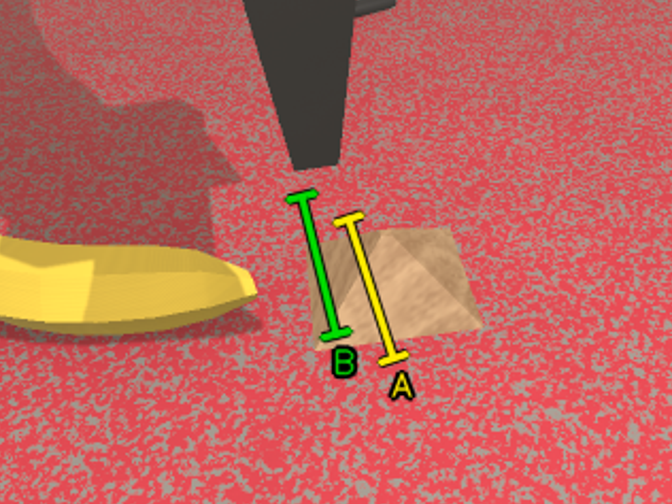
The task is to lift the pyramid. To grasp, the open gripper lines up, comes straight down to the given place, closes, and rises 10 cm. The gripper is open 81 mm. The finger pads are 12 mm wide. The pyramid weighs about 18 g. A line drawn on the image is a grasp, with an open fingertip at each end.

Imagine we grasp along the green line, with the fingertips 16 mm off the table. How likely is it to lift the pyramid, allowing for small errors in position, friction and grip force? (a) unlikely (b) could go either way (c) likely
a
